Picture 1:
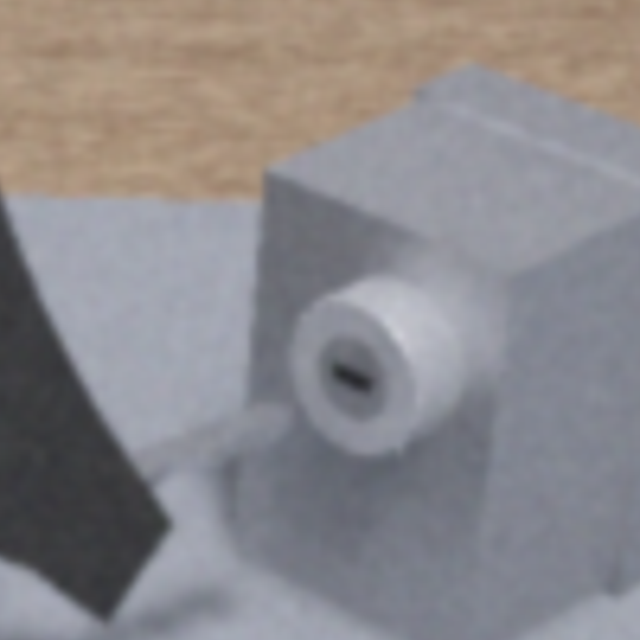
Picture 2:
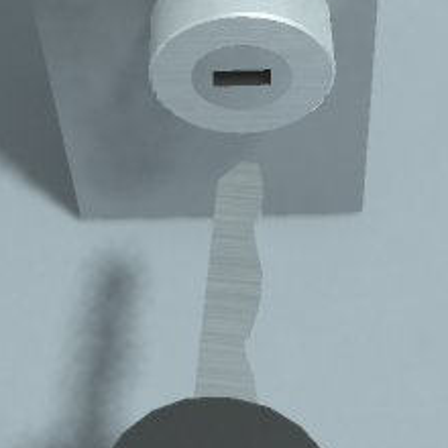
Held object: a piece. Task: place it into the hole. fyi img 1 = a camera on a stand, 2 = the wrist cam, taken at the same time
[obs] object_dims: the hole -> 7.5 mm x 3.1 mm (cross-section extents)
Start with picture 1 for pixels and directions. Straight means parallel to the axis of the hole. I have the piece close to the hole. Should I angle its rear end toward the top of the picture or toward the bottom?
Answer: Bottom

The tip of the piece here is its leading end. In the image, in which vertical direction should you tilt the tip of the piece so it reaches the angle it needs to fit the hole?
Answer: Up

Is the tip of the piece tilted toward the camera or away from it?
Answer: toward

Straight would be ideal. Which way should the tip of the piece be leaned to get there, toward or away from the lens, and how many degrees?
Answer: Away from the lens, 4°

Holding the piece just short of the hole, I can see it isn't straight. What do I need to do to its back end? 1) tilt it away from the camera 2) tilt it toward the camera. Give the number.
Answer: 2

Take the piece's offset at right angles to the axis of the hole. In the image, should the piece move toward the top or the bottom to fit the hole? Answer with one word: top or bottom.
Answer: top
